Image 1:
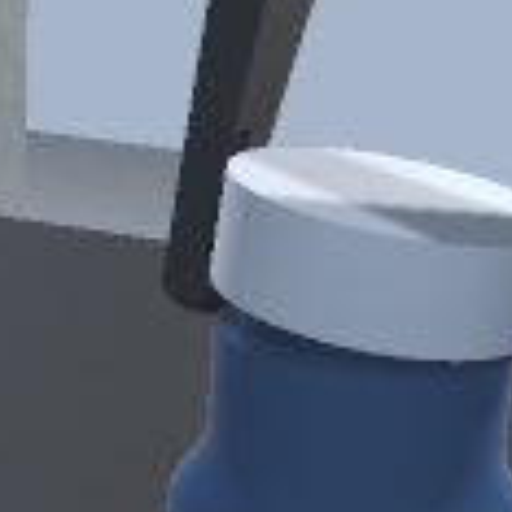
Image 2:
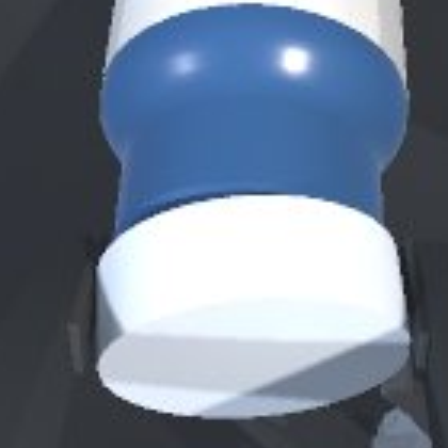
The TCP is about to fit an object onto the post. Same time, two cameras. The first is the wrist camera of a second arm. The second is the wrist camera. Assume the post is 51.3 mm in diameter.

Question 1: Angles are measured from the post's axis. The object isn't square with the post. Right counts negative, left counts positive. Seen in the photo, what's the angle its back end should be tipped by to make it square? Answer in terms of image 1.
6°
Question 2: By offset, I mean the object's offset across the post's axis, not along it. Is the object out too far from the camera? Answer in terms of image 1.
Yes
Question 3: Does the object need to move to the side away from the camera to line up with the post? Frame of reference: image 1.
No
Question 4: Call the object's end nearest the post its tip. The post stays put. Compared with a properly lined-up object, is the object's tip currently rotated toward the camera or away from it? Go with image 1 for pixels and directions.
The tip is rotated 2° away from the camera.
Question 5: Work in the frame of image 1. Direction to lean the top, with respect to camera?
Away from the camera.
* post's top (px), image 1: (366, 326)
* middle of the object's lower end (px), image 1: (373, 300)
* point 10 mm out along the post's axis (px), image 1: (371, 268)
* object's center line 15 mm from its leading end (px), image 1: (391, 214)
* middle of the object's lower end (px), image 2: (247, 272)
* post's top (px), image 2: (248, 259)
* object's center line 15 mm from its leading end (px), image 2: (254, 347)
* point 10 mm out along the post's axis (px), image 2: (246, 307)
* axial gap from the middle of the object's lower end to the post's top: 4.0 mm
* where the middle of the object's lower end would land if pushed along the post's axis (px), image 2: (248, 254)
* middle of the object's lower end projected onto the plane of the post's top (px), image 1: (370, 323)
